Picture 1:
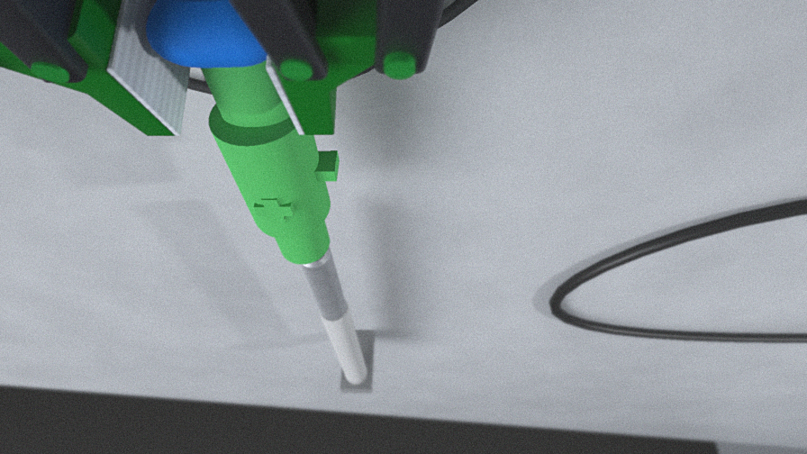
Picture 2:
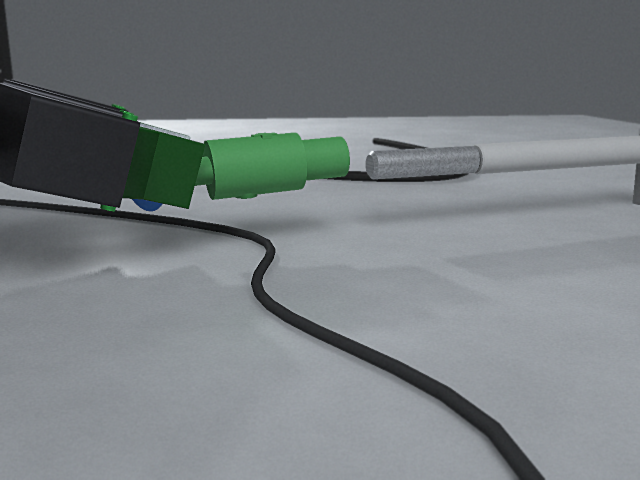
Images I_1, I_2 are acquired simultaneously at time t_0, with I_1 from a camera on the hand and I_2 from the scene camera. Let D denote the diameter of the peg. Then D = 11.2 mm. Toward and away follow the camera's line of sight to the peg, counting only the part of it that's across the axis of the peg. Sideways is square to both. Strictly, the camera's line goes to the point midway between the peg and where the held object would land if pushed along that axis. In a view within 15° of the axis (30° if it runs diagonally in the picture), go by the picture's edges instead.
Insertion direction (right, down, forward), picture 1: [0.02, 0.55, 0.83]
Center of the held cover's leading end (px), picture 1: (305, 243)
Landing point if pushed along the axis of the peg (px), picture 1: (312, 261)
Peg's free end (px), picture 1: (313, 251)
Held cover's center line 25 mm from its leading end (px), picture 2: (280, 162)
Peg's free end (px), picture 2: (369, 165)

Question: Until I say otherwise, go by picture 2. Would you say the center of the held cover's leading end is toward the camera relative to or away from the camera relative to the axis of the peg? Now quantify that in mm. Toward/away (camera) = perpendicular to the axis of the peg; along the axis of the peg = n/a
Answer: Toward, 0.5 mm
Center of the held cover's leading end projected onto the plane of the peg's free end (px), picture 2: (369, 154)
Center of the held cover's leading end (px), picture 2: (342, 156)

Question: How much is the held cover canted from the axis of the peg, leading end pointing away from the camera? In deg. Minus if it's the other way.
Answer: 1

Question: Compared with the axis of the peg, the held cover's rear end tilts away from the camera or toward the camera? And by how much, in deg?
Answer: Toward, 1°
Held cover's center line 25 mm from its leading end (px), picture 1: (286, 192)
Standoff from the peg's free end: 11.4 mm
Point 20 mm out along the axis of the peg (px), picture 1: (301, 217)
